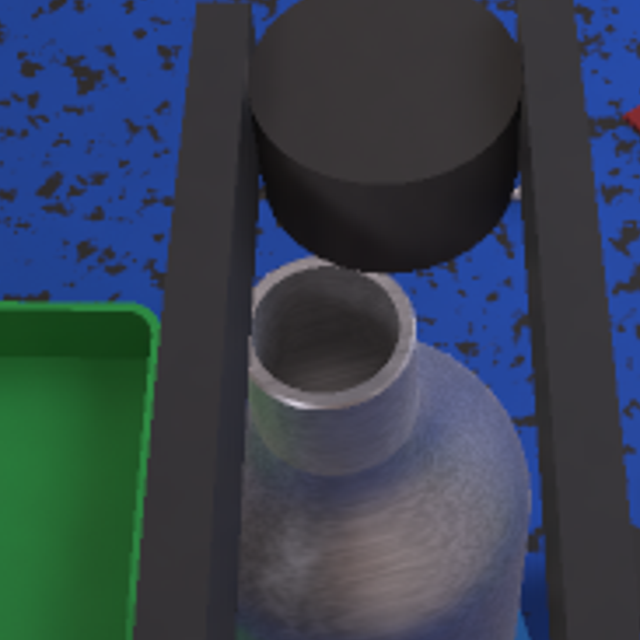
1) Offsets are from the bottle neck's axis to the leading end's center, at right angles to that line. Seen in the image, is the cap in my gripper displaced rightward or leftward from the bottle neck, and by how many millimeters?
Rightward, 8.9 mm
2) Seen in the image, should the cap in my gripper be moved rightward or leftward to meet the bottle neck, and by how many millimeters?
Leftward, 8.9 mm
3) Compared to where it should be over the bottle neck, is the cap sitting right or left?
right
